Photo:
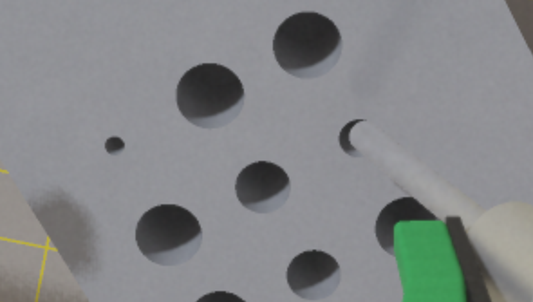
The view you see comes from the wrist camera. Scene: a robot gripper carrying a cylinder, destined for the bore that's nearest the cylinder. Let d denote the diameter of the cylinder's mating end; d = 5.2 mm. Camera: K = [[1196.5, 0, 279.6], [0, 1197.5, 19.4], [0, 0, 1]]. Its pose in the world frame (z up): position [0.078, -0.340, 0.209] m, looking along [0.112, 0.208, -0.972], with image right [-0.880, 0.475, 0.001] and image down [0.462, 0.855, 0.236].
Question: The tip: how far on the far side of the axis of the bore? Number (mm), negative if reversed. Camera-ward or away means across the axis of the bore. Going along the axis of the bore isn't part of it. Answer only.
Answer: -3.5
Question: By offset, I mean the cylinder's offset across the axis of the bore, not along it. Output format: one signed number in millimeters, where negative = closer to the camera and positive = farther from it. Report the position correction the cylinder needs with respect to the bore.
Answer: 3.5
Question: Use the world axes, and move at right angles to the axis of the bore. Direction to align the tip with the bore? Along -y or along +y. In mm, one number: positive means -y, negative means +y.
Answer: -3.1
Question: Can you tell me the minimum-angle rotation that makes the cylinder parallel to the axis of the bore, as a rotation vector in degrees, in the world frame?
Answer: [10, 17, 0]
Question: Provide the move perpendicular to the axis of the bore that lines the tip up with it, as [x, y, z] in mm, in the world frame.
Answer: [1.9, 3.1, 0.0]
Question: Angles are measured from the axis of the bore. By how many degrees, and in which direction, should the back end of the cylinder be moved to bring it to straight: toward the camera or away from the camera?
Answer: 5°, toward the camera
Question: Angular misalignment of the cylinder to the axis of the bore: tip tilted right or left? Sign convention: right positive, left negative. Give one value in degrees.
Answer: -19
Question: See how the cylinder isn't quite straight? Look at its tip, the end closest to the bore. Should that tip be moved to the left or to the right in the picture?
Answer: Right
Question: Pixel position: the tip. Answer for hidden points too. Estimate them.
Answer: (363, 135)
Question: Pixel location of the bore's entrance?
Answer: (359, 138)
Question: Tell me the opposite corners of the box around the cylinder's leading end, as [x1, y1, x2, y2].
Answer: [349, 120, 377, 149]
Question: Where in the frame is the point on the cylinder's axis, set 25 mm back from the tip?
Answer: (428, 187)
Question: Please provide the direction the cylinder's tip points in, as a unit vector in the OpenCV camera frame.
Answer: [-0.33, -0.23, 0.91]
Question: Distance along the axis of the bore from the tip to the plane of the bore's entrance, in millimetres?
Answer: 8.7 mm
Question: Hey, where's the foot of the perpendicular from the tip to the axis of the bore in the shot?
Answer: (362, 155)
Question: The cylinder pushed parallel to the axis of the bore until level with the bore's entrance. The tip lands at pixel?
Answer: (360, 119)
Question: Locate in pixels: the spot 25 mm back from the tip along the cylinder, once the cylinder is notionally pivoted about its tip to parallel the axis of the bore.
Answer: (374, 189)
